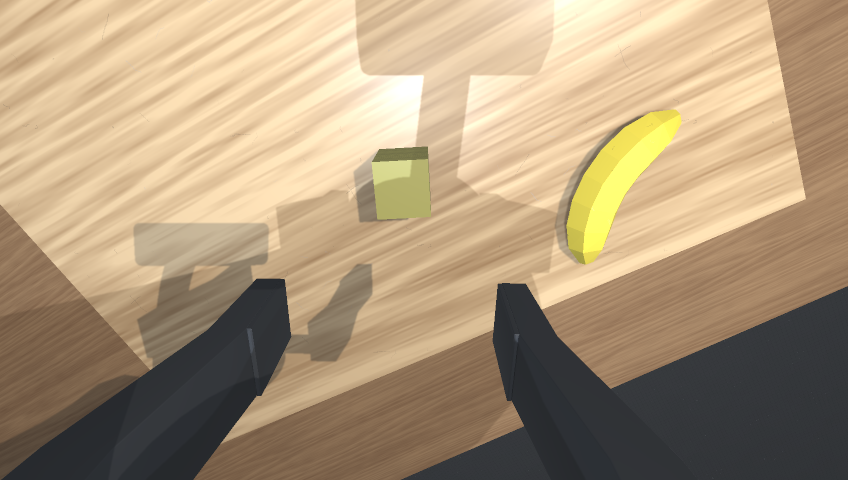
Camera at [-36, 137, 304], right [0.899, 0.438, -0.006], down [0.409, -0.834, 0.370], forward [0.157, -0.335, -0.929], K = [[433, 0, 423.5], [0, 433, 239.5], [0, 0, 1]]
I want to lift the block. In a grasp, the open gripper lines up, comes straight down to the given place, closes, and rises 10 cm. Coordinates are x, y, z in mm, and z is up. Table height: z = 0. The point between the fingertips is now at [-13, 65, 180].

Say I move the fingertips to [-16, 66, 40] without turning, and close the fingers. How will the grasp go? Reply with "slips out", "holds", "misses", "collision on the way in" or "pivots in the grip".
holds

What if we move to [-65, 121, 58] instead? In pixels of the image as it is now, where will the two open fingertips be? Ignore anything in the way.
[300, 68] and [428, 71]

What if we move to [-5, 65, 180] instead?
[310, 317] and [515, 321]
